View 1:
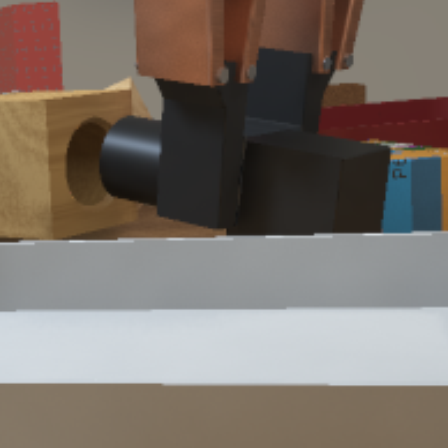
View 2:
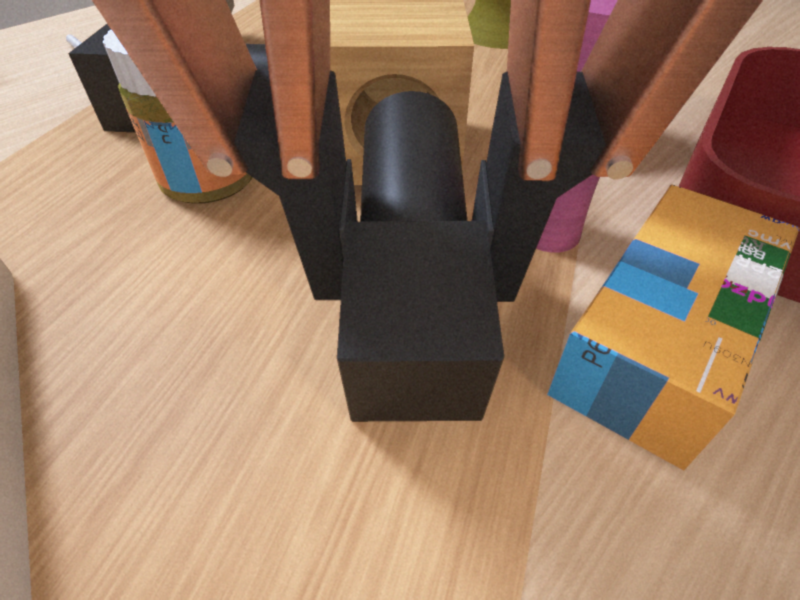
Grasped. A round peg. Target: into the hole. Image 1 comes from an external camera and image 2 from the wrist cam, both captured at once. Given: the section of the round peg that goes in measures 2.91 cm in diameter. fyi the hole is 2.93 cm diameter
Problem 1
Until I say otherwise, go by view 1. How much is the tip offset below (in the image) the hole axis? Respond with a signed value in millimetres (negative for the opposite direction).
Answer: -2.9
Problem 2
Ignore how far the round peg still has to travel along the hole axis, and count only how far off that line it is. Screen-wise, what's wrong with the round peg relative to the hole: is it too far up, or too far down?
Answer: It's too far up on the screen.
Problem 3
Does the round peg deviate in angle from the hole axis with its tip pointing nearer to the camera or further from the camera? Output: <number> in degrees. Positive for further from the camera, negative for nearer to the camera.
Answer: -2
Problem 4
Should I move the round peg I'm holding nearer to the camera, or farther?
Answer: I should move it nearer.
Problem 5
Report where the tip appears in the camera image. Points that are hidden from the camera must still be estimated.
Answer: (124, 156)
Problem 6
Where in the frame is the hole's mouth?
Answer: (95, 164)
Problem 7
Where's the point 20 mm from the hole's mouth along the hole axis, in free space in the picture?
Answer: (142, 165)
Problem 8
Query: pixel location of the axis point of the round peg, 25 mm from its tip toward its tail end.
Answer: (185, 169)
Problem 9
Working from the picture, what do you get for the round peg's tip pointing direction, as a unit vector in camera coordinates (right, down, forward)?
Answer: [-0.71, -0.20, 0.67]
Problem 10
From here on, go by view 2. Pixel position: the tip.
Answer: (410, 132)
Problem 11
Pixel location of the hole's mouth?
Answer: (395, 125)
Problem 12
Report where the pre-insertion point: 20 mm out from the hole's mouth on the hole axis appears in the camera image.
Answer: (394, 158)
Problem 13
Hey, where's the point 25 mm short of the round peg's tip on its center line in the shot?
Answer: (412, 189)
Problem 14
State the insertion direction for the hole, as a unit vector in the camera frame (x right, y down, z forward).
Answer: [0.00, -0.73, 0.68]
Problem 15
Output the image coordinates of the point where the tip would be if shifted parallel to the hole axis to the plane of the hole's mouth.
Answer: (410, 118)
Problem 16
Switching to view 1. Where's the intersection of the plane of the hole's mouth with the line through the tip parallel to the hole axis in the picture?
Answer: (103, 156)
